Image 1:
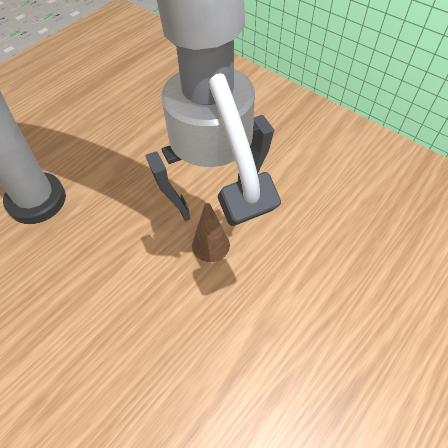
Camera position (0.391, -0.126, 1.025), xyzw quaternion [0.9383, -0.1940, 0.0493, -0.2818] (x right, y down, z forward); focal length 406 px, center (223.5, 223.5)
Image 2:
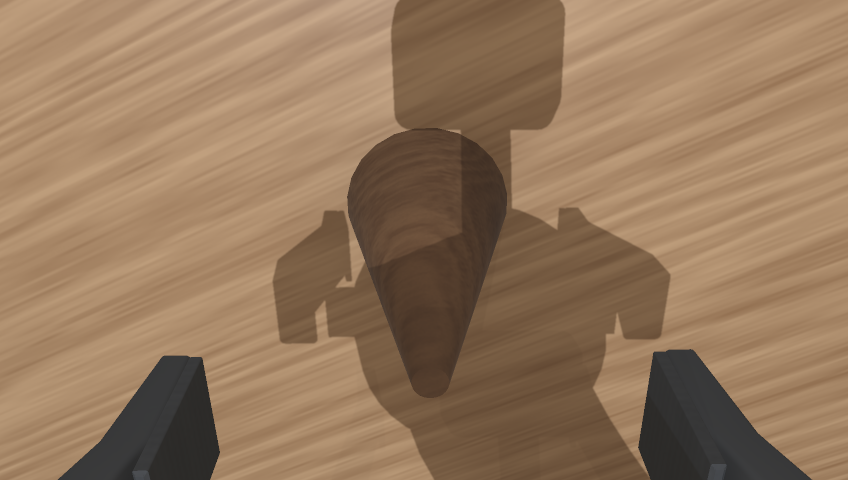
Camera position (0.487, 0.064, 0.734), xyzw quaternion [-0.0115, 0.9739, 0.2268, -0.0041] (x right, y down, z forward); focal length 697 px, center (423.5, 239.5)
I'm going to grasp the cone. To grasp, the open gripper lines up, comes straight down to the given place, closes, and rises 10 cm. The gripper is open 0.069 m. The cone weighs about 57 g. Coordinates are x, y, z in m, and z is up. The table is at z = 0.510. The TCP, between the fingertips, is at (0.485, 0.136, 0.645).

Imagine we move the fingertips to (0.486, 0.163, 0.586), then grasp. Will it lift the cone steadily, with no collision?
Yes
